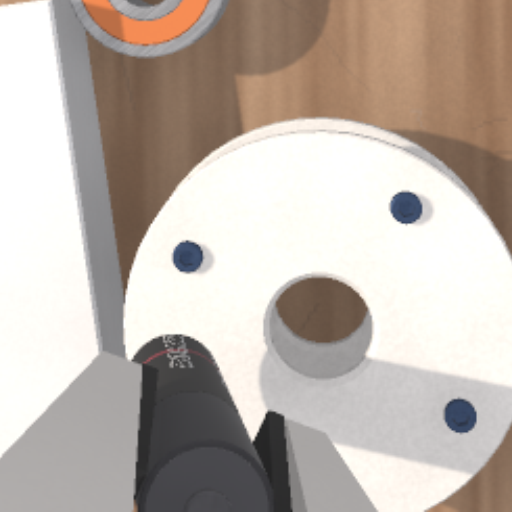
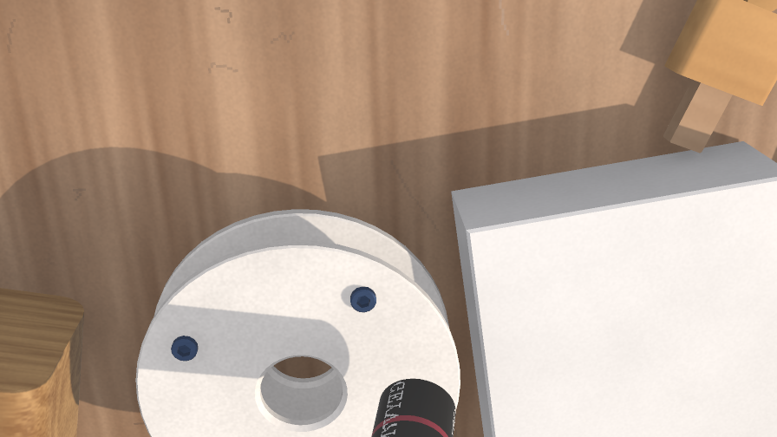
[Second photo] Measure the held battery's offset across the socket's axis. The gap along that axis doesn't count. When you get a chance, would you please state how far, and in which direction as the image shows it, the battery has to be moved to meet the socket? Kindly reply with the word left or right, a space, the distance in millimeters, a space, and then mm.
left 22.2 mm
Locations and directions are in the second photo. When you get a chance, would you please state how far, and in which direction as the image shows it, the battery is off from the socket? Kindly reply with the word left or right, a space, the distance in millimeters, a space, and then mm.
right 22.2 mm
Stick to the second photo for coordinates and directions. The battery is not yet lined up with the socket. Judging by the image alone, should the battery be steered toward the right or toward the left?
Toward the left
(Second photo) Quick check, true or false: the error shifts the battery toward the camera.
True
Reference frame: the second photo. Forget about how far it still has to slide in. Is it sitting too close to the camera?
Yes
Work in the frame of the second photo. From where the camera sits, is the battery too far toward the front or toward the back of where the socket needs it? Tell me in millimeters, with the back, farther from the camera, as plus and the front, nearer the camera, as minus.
-4.2 mm
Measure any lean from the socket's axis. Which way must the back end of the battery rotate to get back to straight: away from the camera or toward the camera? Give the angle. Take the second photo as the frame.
Toward the camera, 7°
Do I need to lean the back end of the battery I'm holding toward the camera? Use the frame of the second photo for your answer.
Yes.
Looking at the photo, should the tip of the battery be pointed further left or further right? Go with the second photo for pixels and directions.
It should be pointed further left.
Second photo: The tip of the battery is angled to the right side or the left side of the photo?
It is angled to the right side.
